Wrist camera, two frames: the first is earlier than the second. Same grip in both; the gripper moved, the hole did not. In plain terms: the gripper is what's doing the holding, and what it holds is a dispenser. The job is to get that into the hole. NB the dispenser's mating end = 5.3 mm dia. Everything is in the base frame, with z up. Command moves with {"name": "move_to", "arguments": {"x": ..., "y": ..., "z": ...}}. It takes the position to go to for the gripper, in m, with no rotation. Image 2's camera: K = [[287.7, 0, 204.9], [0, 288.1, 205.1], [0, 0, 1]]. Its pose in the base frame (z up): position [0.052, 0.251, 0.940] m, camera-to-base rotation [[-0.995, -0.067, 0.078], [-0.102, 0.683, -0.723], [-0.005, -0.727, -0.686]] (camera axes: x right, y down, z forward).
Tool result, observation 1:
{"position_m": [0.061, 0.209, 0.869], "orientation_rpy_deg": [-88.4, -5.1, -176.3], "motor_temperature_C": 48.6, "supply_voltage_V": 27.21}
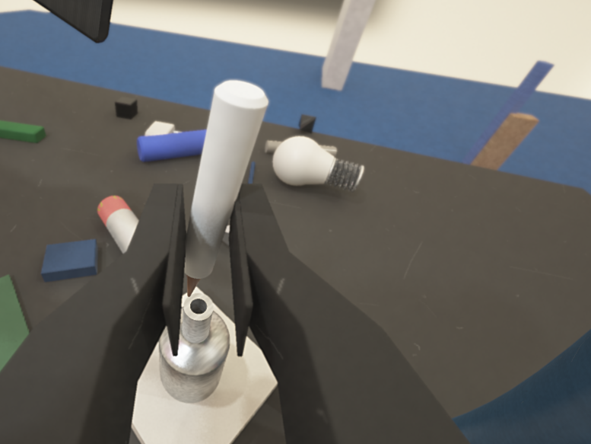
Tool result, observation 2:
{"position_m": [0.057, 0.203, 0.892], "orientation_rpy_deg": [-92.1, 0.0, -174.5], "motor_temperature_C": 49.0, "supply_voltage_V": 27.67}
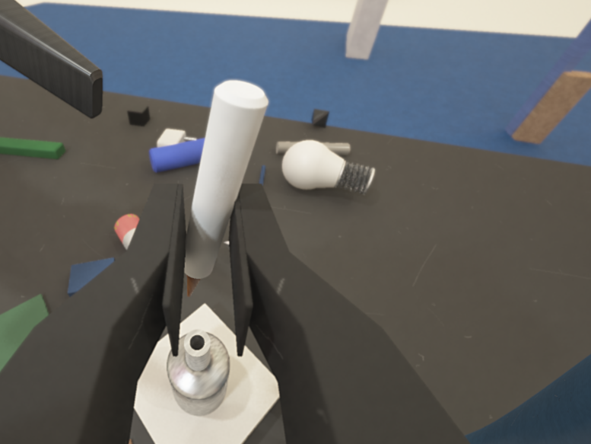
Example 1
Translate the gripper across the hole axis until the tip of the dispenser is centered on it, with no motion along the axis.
{"name": "move_to", "arguments": {"x": 0.055, "y": 0.203, "z": 0.892}}

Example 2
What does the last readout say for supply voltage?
27.67 V

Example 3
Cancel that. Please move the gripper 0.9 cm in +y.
{"name": "move_to", "arguments": {"x": 0.057, "y": 0.212, "z": 0.892}}
